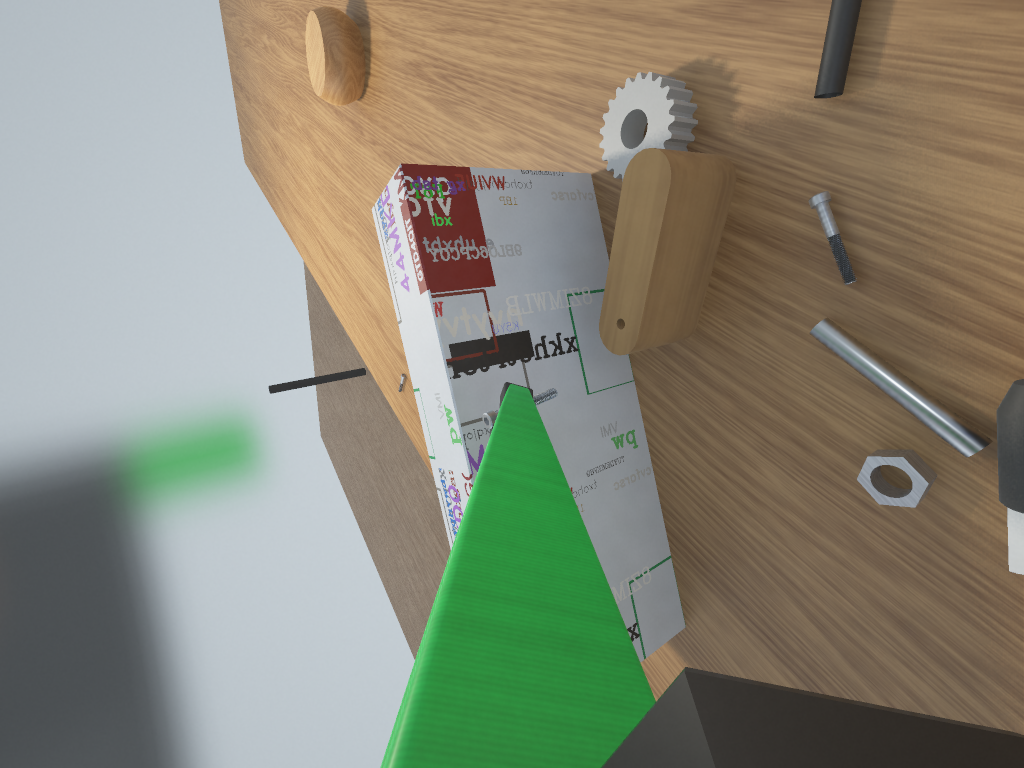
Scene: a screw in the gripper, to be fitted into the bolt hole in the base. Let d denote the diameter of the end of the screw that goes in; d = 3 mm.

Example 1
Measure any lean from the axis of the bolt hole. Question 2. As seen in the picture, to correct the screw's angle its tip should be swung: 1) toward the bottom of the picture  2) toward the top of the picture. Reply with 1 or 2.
1
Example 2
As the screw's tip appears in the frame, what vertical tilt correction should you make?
Tip tilted down
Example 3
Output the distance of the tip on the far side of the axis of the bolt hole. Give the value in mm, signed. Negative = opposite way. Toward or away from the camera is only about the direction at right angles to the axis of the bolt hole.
4.0
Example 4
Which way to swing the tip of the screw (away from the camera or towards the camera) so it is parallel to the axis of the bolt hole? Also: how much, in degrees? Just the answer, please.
towards, 0.1 deg
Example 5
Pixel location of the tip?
(554, 392)
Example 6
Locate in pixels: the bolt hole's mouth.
(620, 324)
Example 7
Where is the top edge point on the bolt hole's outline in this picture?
(619, 318)
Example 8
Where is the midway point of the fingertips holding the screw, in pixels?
(511, 406)
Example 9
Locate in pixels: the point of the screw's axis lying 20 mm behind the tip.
(500, 415)
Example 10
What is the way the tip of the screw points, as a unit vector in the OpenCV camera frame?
[0.79, -0.31, 0.52]
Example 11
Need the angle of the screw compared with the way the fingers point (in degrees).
52.4 deg
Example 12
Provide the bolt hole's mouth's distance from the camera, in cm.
15.1 cm
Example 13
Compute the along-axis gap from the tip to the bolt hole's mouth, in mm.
29.2 mm
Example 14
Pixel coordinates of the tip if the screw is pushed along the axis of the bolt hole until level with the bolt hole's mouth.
(622, 373)
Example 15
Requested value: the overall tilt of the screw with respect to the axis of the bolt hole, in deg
6.1 deg
